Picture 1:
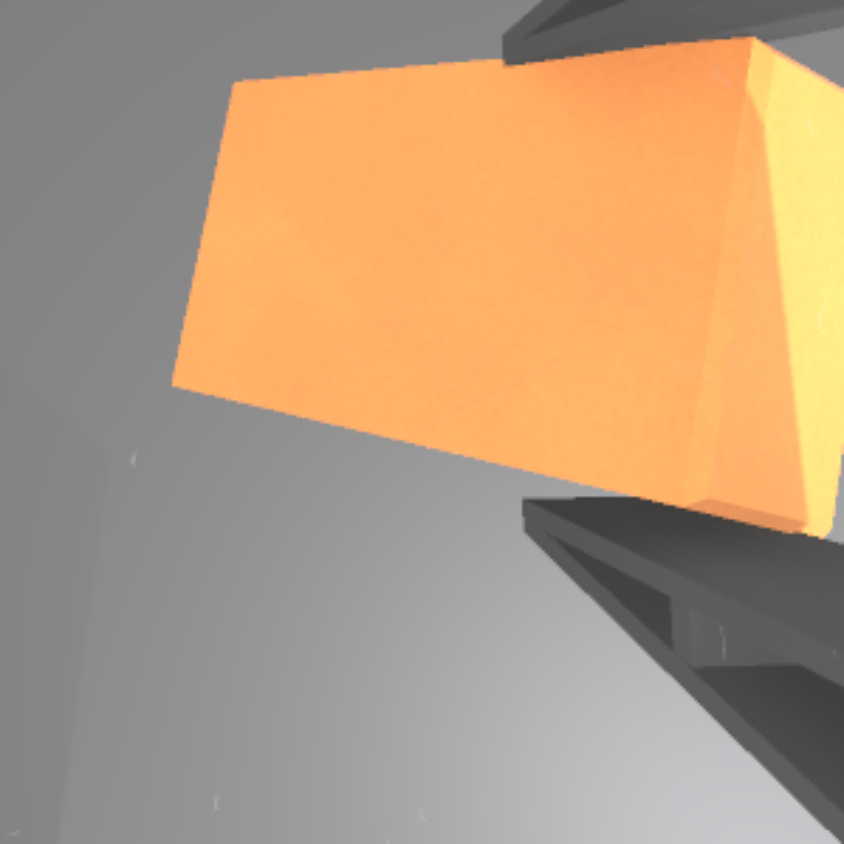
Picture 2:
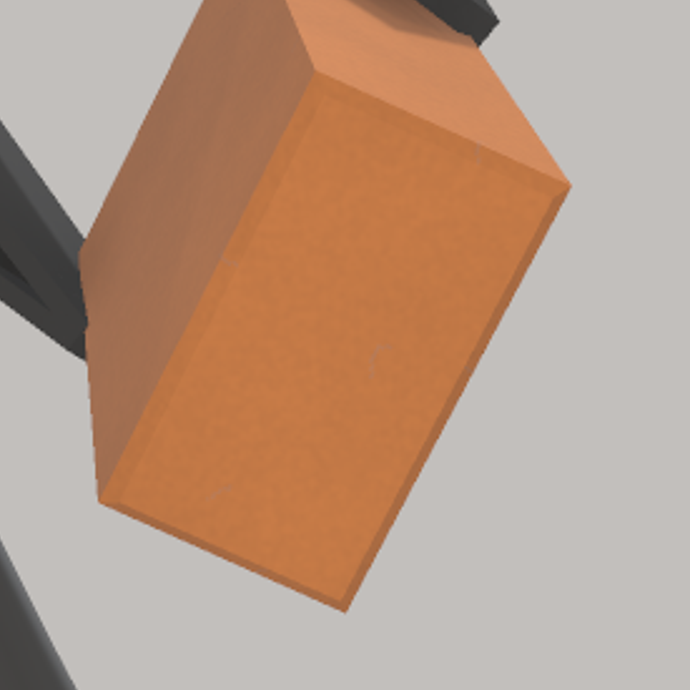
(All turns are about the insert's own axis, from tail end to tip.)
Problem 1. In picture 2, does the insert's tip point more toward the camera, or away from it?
Toward
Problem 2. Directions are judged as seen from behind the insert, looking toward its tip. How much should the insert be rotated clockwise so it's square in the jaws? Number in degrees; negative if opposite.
-14.3
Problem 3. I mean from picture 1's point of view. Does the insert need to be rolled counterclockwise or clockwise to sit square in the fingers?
Counterclockwise
